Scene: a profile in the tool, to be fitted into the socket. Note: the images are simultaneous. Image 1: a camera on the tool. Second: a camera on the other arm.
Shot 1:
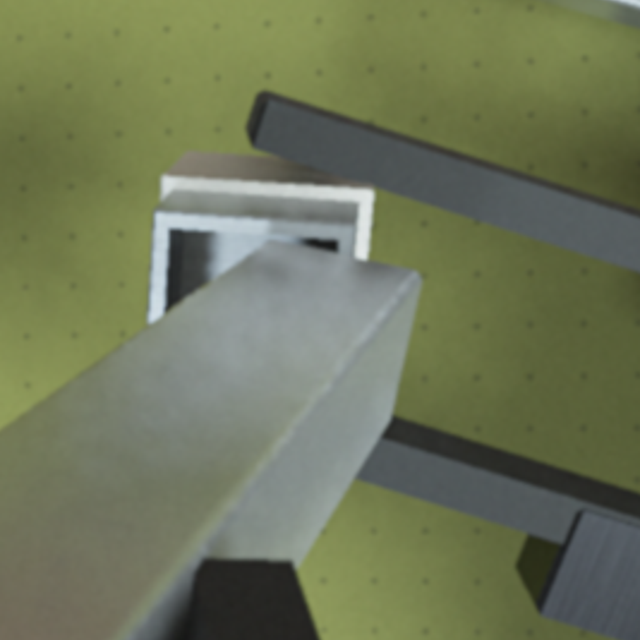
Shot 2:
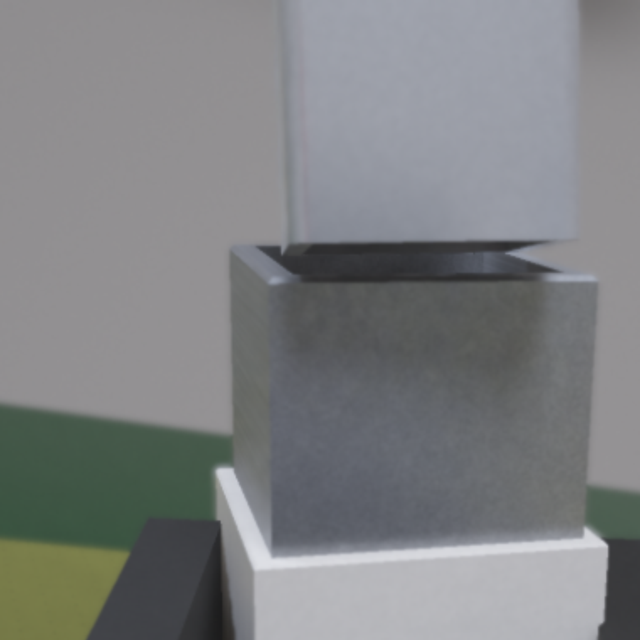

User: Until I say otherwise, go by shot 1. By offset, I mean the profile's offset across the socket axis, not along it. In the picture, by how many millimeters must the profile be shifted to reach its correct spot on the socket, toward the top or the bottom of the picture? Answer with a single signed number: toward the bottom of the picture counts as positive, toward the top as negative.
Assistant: -1.3 mm
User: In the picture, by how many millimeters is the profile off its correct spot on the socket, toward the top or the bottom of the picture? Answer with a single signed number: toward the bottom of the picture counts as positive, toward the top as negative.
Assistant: +1.3 mm
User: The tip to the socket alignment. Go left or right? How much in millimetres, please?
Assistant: left, 9.9 mm
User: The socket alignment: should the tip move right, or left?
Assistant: left
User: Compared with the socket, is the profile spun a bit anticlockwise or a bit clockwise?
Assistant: clockwise
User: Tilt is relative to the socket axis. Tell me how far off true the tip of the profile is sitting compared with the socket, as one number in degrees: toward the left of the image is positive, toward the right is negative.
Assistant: -8.4°
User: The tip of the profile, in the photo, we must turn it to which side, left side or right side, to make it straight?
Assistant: left
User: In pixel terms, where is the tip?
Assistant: (325, 333)
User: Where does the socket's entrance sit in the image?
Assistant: (247, 317)
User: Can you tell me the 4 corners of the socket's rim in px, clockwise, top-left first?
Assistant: (168, 227), (339, 239), (324, 406), (158, 392)
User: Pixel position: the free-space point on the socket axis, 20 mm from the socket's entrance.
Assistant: (234, 351)
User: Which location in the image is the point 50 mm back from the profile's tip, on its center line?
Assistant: (233, 433)
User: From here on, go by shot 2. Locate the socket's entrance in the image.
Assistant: (399, 258)
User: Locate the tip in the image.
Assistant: (419, 248)
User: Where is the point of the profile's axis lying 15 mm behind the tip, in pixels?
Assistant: (414, 39)
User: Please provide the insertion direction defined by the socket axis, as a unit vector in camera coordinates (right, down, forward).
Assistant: [-0.03, 0.96, 0.27]
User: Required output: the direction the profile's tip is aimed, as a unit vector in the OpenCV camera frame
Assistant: [0.02, 0.99, 0.14]
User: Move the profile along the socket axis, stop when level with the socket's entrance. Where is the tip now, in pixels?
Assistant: (419, 272)
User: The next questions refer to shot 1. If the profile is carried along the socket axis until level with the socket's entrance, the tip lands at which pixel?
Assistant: (326, 330)
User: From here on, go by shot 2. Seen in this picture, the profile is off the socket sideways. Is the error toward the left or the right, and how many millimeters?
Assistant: Toward the right, 1.6 mm
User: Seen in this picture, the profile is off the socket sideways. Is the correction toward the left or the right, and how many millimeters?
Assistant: Toward the left, 1.6 mm
